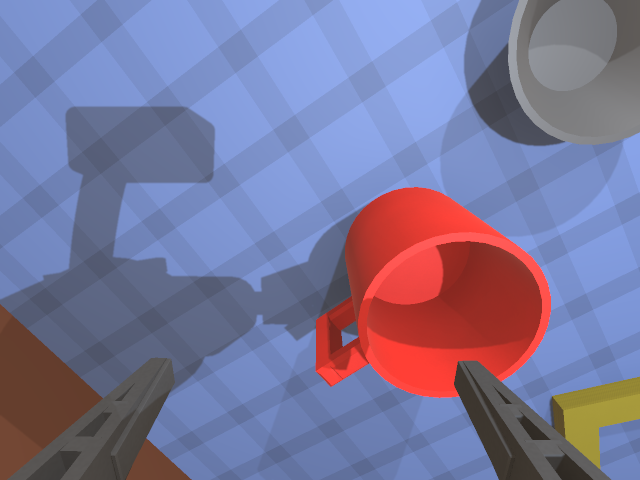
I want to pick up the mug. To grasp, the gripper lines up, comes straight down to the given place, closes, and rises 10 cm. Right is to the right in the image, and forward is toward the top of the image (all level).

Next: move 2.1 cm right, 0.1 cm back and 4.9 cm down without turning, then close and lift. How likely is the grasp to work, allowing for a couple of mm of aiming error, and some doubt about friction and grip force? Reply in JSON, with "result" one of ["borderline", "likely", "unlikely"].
{"result": "unlikely"}

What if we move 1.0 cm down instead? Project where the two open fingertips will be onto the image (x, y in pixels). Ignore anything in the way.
(186, 346) and (443, 348)

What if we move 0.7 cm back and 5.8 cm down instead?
(229, 286) and (403, 288)

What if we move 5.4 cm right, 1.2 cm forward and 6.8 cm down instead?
(361, 234) and (532, 236)

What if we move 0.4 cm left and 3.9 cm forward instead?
(127, 220) and (458, 224)
